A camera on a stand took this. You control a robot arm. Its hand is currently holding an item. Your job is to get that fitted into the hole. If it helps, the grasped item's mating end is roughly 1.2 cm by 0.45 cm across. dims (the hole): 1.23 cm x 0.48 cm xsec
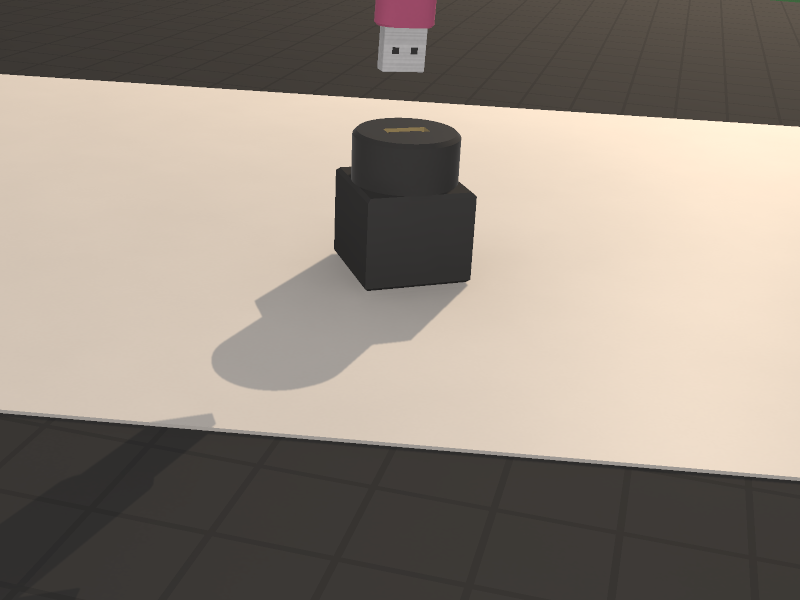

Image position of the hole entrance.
(406,130)
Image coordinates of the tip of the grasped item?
(400,70)
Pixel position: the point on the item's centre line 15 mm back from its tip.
(405,13)
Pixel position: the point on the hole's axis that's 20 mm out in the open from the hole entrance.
(410,57)
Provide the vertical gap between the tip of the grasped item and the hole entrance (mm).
16.9 mm
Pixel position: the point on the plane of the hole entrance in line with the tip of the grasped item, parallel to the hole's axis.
(397,131)
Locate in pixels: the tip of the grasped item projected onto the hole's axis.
(409,69)
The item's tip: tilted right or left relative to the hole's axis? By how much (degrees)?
left, 2 degrees
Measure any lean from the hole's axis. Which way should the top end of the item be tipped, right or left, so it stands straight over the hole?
It should be tipped left.
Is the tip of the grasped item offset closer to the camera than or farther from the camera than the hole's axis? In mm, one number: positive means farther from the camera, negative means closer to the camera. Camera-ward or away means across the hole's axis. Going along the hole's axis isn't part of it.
-2.0
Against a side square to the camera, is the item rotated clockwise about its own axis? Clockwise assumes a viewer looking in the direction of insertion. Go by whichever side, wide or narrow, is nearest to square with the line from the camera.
no
